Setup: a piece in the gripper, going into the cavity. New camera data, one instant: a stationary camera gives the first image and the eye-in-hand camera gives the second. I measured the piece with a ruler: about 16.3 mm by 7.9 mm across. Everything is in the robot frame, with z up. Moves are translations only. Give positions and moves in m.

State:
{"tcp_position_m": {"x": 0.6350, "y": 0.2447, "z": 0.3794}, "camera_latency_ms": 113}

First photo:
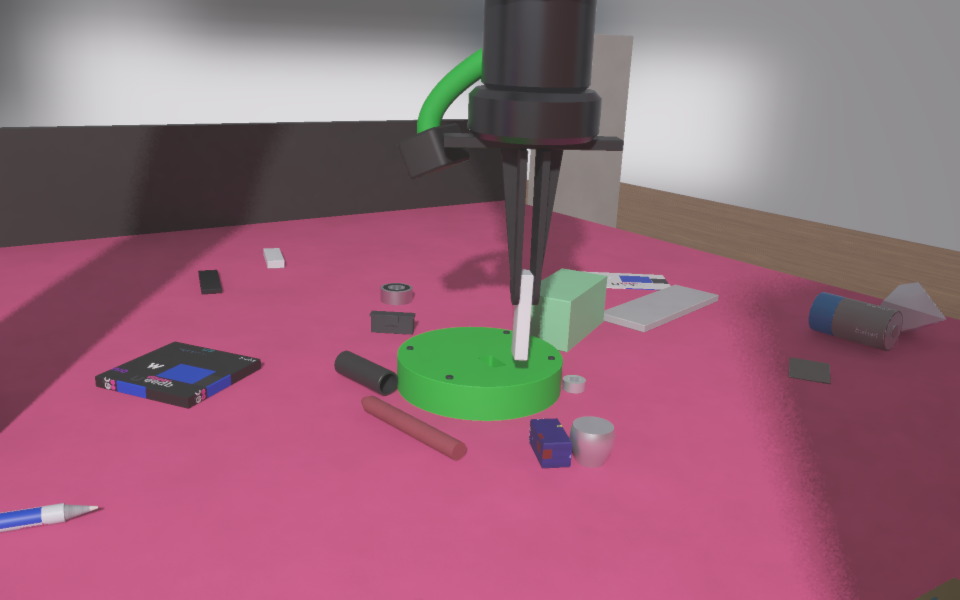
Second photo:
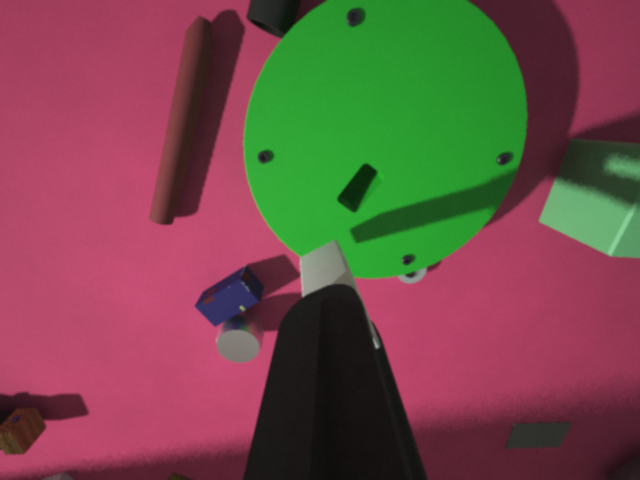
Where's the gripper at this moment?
{"x": 0.6350, "y": 0.2447, "z": 0.3794}
